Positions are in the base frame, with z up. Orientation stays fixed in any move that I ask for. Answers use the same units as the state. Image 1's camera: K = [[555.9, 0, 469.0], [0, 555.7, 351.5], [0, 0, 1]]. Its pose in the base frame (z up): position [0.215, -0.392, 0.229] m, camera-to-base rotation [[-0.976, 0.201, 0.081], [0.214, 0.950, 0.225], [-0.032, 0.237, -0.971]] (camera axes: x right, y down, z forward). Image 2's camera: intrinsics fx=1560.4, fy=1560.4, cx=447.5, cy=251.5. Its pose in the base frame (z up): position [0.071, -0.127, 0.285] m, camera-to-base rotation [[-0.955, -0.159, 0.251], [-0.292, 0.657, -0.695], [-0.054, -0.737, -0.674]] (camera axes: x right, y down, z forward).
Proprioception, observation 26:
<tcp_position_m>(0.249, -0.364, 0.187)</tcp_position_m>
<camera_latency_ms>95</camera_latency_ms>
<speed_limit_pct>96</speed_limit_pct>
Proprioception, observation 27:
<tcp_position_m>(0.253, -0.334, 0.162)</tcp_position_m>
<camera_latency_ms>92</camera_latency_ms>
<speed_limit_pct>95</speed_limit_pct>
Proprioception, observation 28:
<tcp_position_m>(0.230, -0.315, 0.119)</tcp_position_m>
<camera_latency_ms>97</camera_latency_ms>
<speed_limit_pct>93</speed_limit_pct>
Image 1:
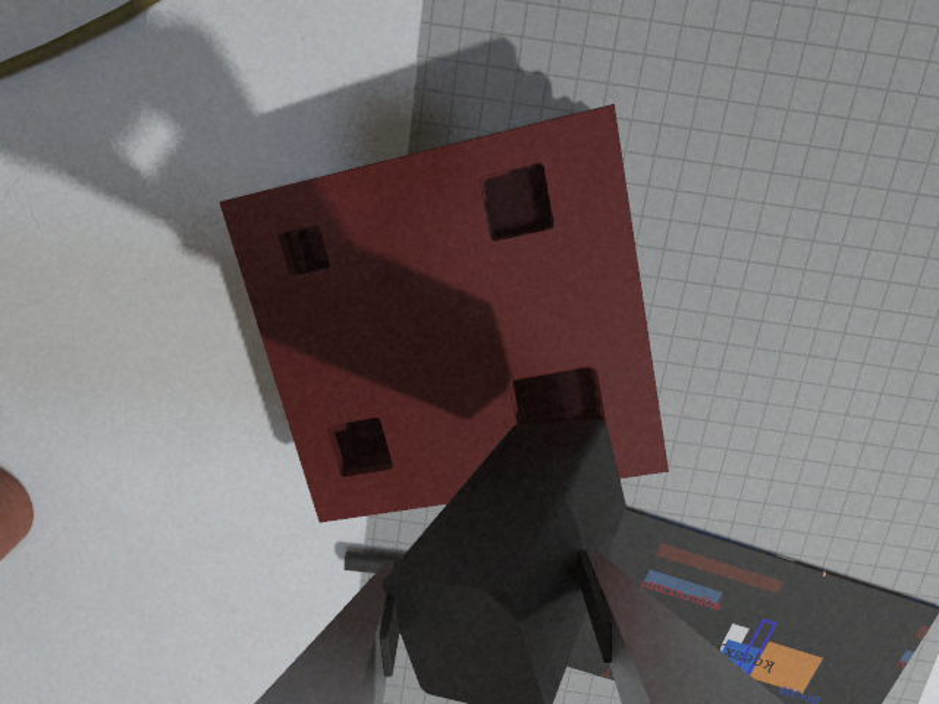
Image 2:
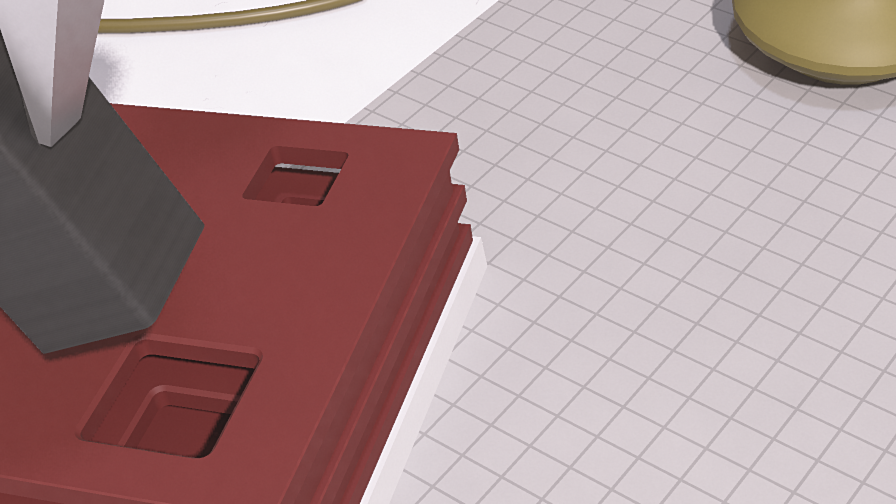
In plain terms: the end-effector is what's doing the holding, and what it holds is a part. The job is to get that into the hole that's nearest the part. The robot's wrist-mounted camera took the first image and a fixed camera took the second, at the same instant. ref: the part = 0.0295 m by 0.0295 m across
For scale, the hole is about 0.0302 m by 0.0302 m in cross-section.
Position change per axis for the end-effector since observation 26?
(-0.019, 0.049, -0.068)
